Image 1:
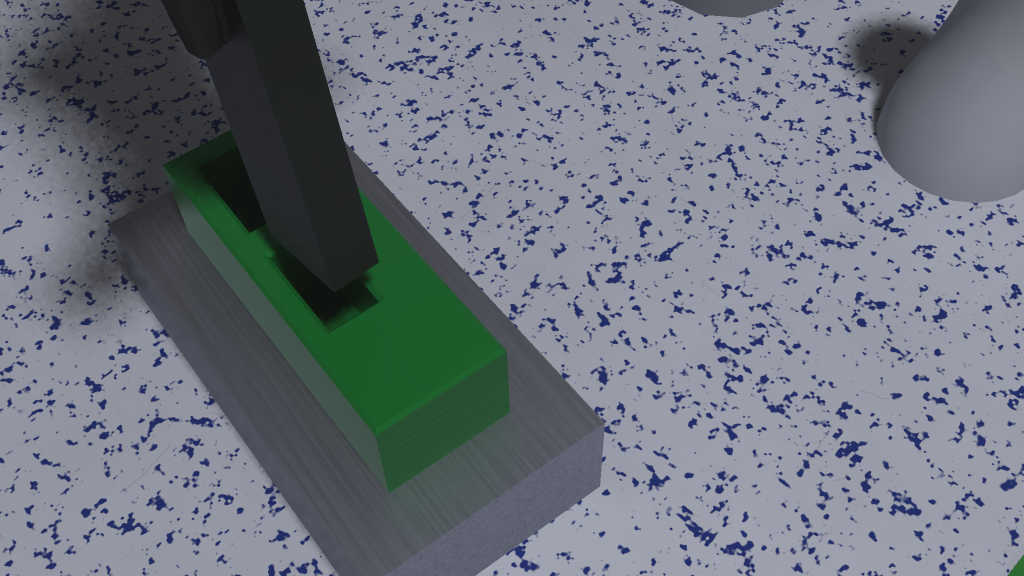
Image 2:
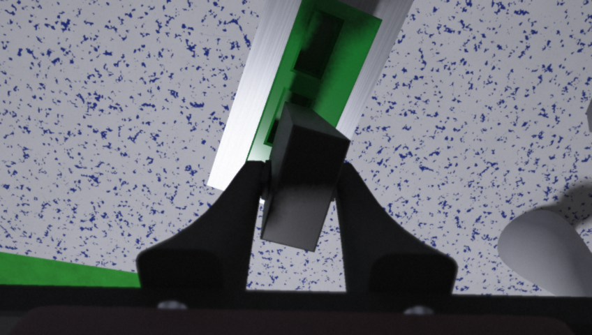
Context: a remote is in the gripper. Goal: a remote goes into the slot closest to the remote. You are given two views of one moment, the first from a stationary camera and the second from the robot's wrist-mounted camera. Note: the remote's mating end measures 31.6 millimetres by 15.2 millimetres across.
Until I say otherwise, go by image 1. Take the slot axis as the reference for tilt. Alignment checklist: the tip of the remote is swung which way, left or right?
right

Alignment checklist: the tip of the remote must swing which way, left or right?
left

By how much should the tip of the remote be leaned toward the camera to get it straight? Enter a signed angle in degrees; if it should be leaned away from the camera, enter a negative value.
-7°

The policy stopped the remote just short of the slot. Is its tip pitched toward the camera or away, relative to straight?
Its tip is pitched toward the camera.

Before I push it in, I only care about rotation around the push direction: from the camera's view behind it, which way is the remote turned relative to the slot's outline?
Counterclockwise

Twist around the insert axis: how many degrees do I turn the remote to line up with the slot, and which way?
4°, clockwise

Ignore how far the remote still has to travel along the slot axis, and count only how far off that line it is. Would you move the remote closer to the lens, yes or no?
No

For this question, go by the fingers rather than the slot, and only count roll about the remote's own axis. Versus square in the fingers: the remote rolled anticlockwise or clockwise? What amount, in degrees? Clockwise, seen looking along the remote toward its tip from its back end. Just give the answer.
Clockwise, 15 degrees
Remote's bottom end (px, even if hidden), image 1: [324, 250]
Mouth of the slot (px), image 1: [322, 276]
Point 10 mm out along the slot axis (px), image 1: [317, 255]
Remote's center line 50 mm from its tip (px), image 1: [278, 111]
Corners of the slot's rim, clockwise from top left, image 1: [268, 254], [317, 227], [378, 298], [328, 328]
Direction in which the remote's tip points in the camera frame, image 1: [0.11, 0.66, 0.74]
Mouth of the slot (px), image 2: [289, 121]
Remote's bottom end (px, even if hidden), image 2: [290, 133]
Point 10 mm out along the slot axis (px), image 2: [289, 126]
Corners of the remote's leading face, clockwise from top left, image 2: [285, 102], [310, 109], [294, 162], [270, 156]
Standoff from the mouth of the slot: 14 mm
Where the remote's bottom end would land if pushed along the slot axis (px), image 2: [290, 126]
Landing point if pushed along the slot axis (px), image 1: [331, 279]

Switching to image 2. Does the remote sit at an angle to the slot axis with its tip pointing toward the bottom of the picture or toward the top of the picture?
Down
